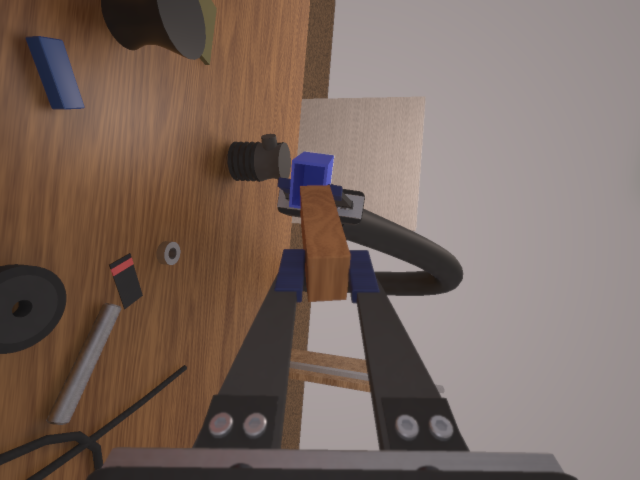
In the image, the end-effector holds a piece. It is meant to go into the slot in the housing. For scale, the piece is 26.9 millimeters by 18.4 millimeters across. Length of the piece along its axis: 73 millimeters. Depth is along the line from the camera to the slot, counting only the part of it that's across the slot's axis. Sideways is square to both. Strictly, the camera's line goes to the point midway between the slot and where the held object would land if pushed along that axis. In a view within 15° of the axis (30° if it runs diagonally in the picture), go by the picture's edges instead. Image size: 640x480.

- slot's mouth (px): (307, 186)
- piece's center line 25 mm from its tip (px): (318, 224)
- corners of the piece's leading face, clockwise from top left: (301, 186), (328, 185), (327, 220), (301, 221)
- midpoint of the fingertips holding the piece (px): (325, 255)
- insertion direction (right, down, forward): [0.13, -0.40, 0.91]
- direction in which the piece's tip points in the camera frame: [-0.10, -0.56, 0.82]
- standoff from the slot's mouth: 14 mm
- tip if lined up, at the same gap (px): (304, 191)
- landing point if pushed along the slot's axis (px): (317, 198)
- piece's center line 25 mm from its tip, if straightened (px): (308, 217)
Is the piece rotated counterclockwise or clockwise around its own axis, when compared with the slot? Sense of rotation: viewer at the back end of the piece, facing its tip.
counterclockwise
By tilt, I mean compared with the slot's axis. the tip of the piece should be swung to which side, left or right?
right
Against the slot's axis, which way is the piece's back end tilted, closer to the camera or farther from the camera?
farther
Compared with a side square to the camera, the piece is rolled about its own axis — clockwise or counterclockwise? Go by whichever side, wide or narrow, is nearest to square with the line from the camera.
clockwise
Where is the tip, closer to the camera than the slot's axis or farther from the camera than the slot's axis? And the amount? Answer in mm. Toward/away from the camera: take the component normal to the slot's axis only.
3 mm farther
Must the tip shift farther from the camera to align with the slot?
no
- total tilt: 17°
